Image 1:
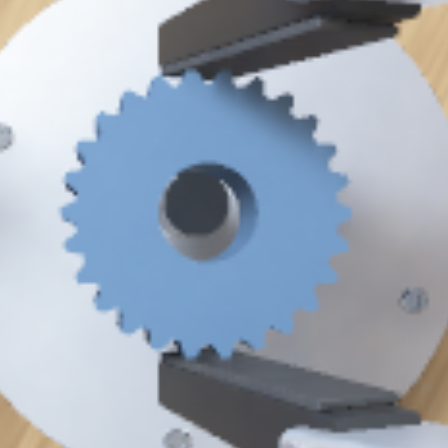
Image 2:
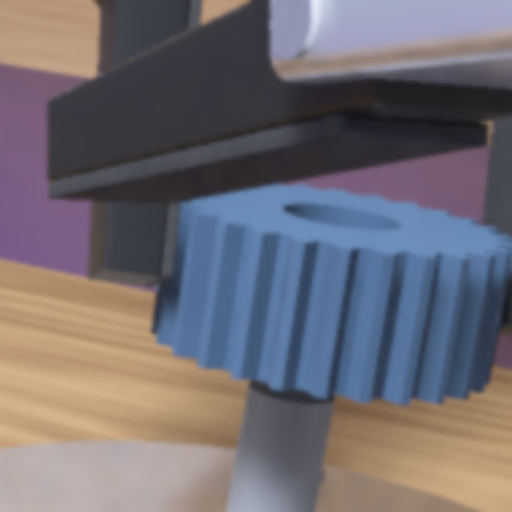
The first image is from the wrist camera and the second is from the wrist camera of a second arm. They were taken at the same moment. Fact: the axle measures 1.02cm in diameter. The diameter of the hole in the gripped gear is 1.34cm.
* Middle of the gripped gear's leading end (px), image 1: [195, 216]
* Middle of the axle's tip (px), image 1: [196, 203]
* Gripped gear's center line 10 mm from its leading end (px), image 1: [203, 214]
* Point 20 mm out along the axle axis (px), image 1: [212, 197]
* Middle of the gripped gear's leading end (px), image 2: [318, 353]
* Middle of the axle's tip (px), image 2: [291, 390]
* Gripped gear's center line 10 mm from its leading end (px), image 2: [332, 268]
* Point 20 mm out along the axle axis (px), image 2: [321, 222]
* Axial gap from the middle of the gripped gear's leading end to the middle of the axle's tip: 5.0 mm
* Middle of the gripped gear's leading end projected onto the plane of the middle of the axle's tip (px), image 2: [311, 394]
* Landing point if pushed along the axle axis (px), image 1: [192, 217]
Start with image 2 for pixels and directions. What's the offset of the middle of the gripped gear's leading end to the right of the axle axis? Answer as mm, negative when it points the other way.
2.3
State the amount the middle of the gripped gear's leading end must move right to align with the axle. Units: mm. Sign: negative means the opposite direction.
-2.3
